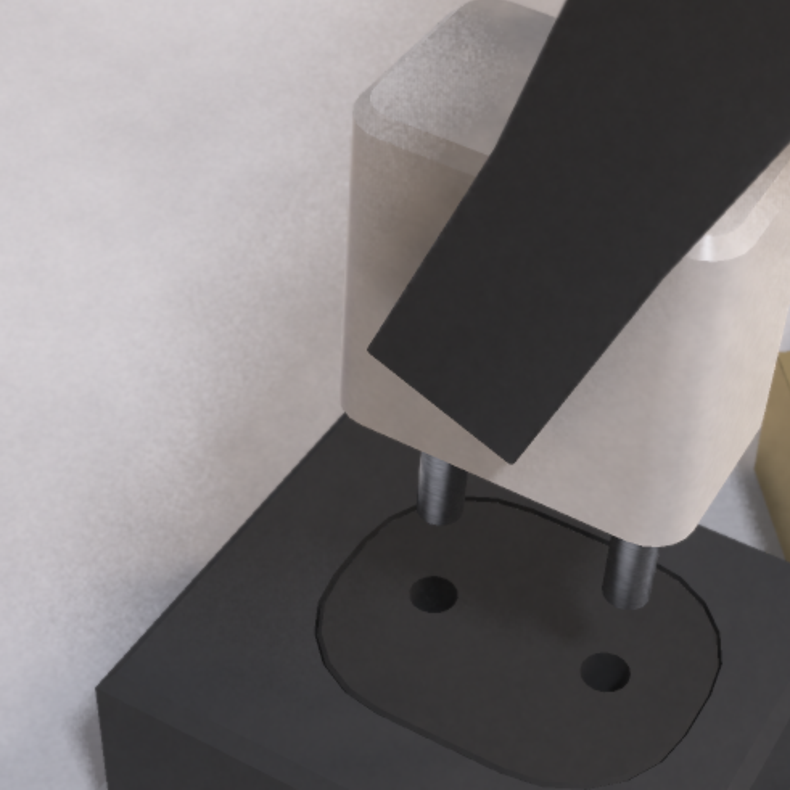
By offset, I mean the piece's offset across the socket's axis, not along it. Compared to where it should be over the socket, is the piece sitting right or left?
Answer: right
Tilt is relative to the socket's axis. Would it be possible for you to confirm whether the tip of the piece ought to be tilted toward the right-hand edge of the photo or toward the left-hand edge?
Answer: It ought to be tilted toward the right-hand edge.
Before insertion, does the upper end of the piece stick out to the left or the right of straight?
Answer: right
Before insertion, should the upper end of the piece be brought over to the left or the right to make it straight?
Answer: left
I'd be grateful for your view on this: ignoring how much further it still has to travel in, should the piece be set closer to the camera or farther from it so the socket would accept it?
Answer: farther
